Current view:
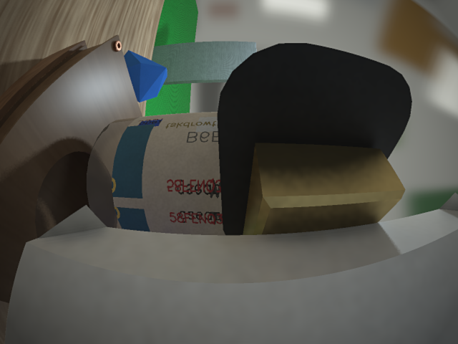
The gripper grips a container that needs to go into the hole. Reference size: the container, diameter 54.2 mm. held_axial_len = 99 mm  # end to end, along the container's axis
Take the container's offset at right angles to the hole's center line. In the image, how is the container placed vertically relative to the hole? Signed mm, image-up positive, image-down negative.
+17 mm

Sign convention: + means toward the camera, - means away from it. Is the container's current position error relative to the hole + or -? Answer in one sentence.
The error is -.

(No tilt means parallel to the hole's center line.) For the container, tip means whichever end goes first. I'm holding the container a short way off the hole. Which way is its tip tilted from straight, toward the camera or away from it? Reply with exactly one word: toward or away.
away

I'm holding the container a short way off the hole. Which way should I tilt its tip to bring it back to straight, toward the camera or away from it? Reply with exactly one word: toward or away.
toward
